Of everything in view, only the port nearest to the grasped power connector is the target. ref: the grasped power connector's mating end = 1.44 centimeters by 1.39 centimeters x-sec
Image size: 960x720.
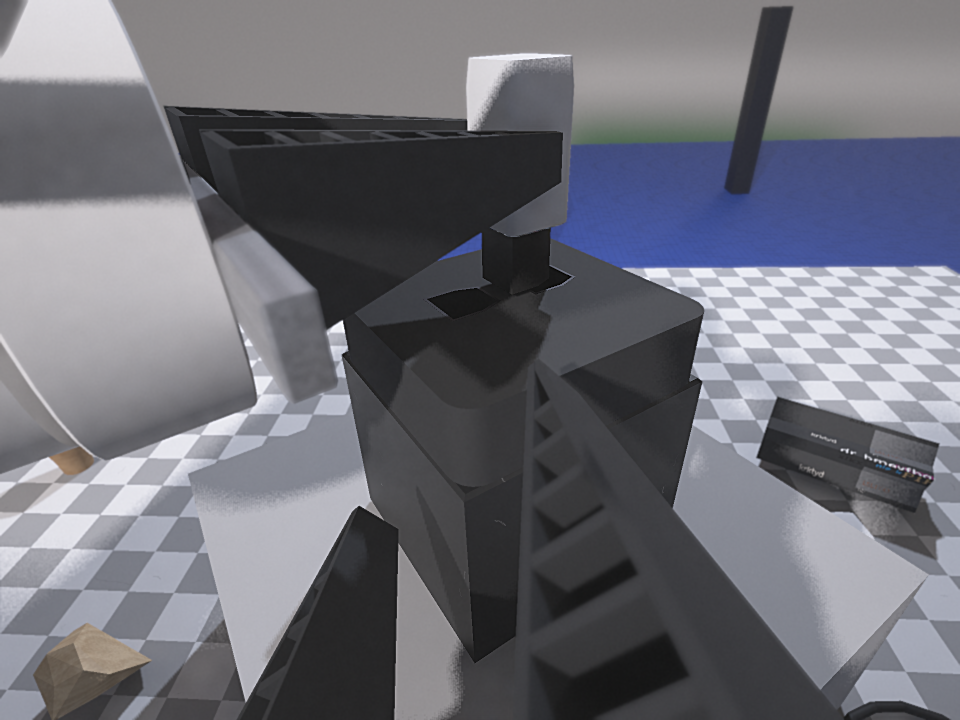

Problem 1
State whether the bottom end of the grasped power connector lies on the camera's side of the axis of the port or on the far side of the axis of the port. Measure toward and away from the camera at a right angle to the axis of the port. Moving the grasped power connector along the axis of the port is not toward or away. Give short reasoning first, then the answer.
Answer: Tip at (517, 280), port at (540, 277)
Gap along the axis ≈ 1.7 mm
Pushed straight in, it lands at (517, 285)
Its miss has a component of 8.3 px towards the camera
Scale that way ≈ 1.45 px/mm
Offset = 8.3 / 1.45 = 5.7 mm
=> Camera's side
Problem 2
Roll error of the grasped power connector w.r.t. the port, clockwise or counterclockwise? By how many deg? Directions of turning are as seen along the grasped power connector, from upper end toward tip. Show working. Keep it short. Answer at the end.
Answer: Across its tip, its midline runs from (496, 286) to (537, 273)
Matched to the port, that would run from (496, 286) to (538, 273)
So it's rolled about 1° counterclockwise
=> Counterclockwise, 1°
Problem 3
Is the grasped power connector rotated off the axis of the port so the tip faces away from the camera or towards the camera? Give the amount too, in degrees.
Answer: 0°
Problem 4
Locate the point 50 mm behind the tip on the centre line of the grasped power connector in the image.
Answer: (519, 79)
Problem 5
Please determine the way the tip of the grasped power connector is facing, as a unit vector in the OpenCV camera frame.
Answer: [0.03, 0.84, 0.54]
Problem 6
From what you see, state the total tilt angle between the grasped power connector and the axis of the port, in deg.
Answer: 0°
